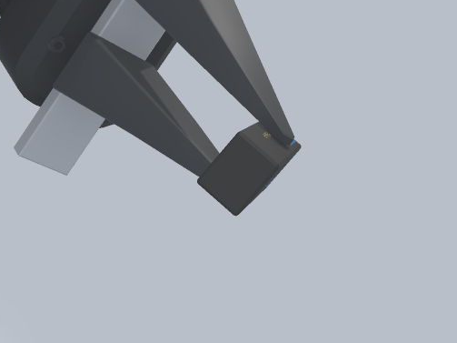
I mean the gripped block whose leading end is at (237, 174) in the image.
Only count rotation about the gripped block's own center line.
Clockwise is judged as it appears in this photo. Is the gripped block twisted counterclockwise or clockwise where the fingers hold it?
clockwise

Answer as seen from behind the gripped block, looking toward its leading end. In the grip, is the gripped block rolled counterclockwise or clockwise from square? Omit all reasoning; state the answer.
counterclockwise

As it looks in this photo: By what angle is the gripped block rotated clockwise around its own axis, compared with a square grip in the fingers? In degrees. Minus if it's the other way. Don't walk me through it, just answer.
5
